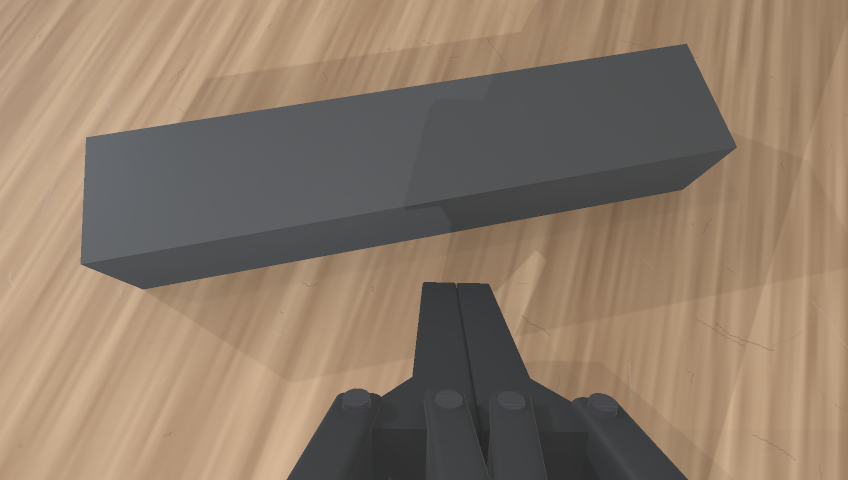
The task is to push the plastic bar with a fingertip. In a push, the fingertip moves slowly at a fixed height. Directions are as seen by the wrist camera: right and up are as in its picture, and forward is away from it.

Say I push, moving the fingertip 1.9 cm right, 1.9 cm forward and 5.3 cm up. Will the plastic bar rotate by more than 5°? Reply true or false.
true

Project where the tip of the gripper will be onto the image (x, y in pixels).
[510, 133]

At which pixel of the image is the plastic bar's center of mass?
[415, 166]
